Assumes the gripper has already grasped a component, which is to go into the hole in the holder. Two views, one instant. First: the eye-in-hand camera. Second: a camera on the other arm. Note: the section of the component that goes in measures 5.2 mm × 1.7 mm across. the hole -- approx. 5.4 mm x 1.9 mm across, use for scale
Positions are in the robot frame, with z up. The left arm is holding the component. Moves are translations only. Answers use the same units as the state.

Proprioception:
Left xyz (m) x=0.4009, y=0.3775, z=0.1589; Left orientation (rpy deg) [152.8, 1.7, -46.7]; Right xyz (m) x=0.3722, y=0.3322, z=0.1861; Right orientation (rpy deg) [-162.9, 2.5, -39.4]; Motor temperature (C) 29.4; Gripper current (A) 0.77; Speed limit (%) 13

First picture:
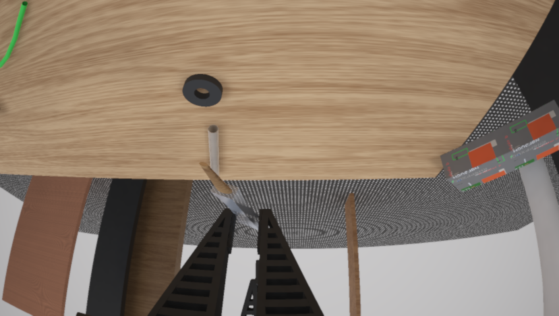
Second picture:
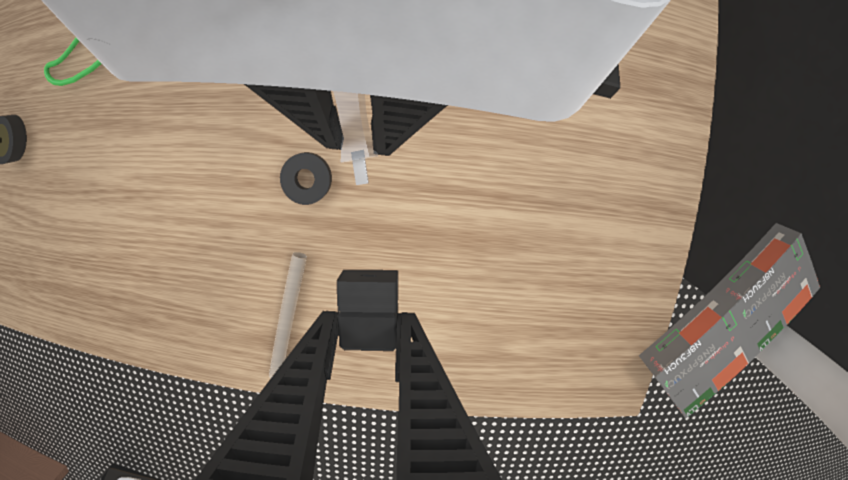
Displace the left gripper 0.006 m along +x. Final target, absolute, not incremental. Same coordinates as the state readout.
x=0.4069, y=0.3775, z=0.1589
